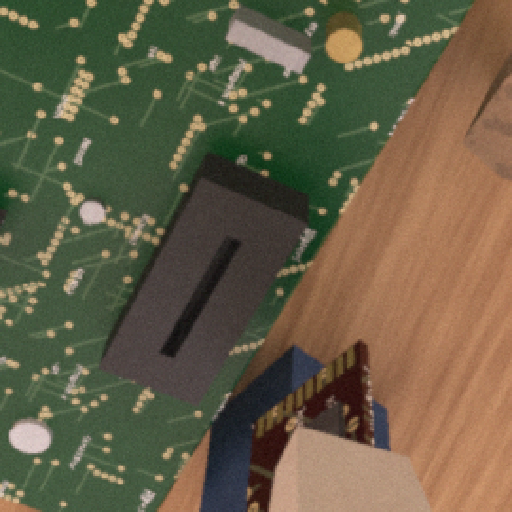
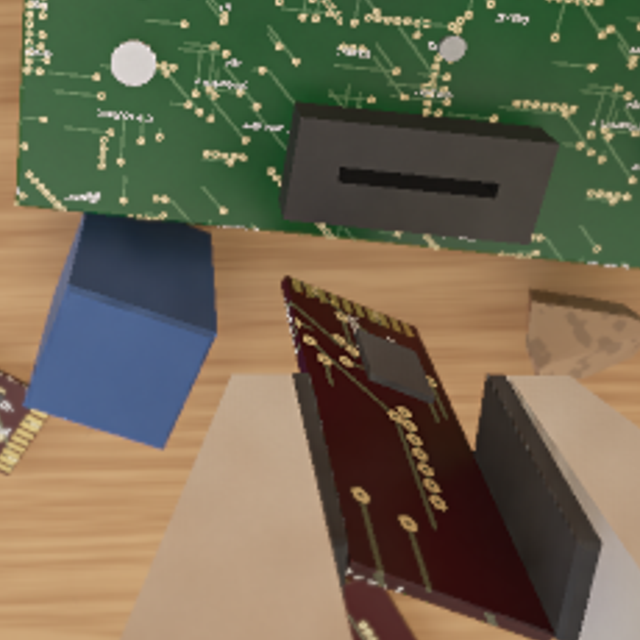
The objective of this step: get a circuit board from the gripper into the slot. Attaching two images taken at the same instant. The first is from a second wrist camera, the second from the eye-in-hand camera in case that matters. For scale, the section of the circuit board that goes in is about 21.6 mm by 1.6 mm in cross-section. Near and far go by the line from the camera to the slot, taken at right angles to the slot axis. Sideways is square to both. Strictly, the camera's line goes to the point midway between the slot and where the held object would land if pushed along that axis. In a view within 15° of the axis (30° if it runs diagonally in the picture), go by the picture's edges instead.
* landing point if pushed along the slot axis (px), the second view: (348, 302)
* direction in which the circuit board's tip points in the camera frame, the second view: [0.02, -0.38, 0.92]
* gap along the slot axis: 0 mm
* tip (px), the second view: (348, 304)
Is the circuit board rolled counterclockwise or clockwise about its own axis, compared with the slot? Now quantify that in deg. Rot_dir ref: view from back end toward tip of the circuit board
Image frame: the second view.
clockwise, 18°
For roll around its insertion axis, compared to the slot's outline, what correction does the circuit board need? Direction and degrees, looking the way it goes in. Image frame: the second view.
Counterclockwise 18°
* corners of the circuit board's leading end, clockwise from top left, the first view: (253, 421), (360, 338), (368, 344), (261, 427)
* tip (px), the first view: (309, 384)
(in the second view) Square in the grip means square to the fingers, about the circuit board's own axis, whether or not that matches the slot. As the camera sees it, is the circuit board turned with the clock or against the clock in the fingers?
with
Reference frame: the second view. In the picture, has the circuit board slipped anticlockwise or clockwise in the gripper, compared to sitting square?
clockwise
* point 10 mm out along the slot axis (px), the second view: (437, 213)
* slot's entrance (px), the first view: (199, 299)
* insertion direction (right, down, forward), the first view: [-0.01, -0.41, 0.91]
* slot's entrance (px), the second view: (418, 182)
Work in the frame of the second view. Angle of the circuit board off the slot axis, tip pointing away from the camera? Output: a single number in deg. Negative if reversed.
0
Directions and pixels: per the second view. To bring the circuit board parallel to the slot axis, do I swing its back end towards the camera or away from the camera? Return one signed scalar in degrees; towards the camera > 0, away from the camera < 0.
0
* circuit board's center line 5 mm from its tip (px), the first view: (309, 409)
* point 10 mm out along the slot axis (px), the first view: (190, 348)
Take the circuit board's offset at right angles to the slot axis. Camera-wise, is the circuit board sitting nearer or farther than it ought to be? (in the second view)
farther
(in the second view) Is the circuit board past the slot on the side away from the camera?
Yes
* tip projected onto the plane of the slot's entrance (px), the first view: (309, 381)
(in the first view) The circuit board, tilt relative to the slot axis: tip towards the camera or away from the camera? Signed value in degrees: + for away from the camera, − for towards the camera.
0
